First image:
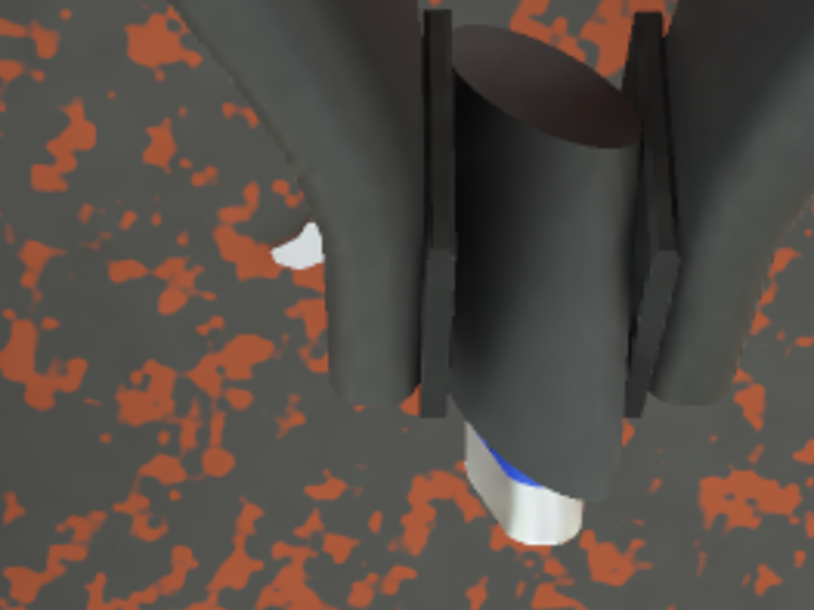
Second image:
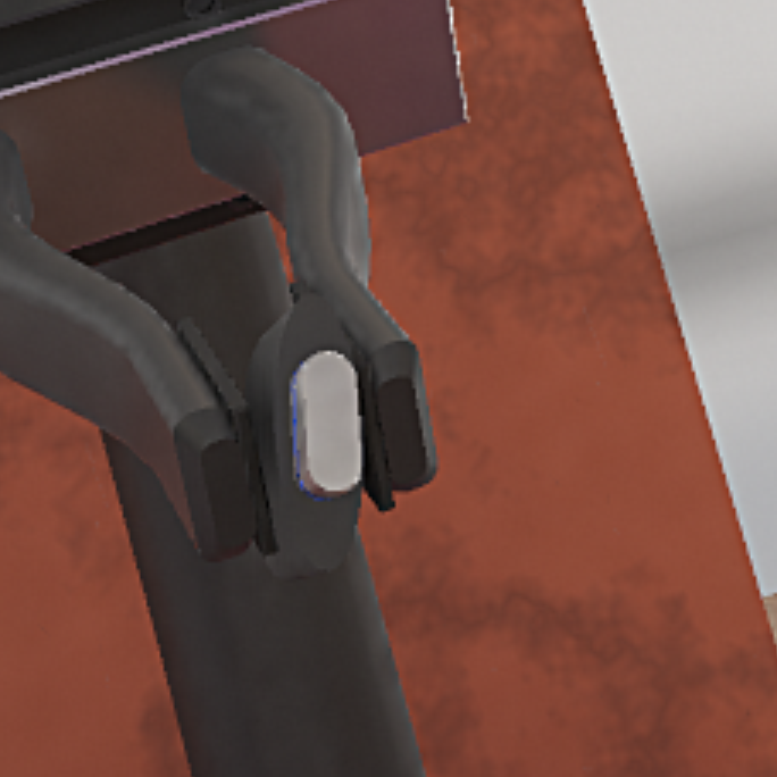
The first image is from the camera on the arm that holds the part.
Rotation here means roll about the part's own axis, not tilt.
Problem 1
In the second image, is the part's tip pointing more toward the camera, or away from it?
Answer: toward
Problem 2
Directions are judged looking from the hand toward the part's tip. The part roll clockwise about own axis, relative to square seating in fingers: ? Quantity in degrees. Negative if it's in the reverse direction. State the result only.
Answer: -16.2
